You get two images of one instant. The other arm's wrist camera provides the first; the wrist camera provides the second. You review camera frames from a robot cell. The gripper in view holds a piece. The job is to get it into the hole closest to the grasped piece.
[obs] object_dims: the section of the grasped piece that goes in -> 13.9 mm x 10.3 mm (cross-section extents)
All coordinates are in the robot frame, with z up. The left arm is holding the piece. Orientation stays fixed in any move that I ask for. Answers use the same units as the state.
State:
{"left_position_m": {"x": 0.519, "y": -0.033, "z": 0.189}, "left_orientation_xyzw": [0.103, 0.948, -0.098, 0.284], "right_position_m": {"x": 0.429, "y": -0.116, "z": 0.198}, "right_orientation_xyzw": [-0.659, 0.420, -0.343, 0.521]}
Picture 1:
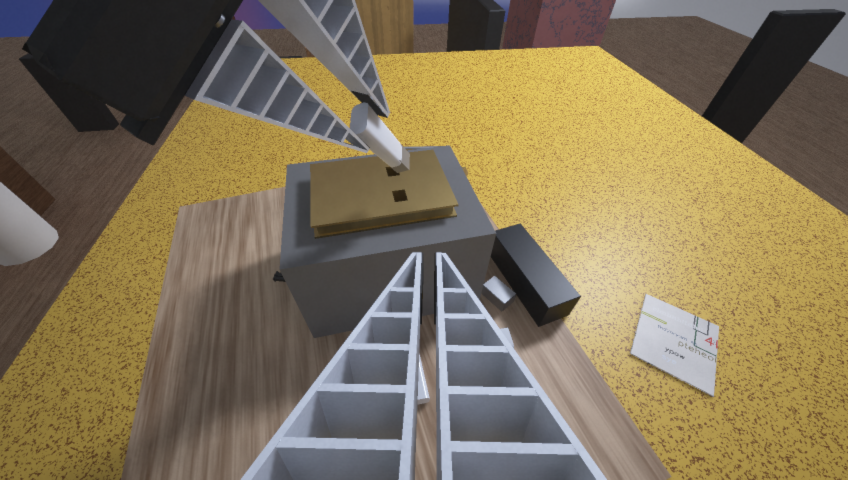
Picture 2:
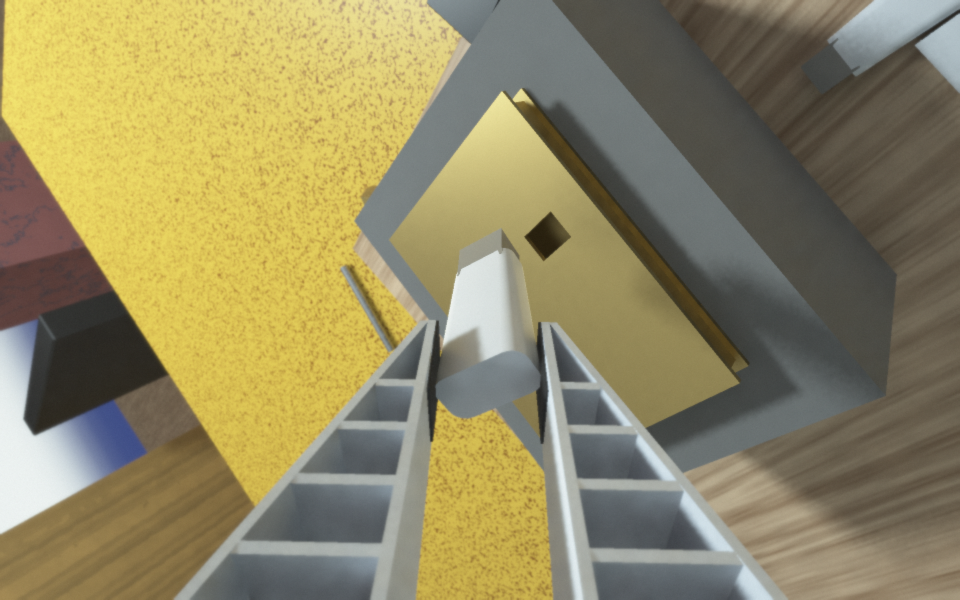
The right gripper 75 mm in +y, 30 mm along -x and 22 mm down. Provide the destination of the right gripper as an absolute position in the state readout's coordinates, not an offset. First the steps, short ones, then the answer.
Now at {"x": 0.429, "y": -0.116, "z": 0.198}
Move by {"x": -0.030, "y": 0.075, "z": -0.022}
x: 0.429 - 0.030 = 0.399
y: -0.116 + 0.075 = -0.041
z: 0.198 - 0.022 = 0.176
So: {"x": 0.399, "y": -0.041, "z": 0.176}
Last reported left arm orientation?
[0.103, 0.948, -0.098, 0.284]
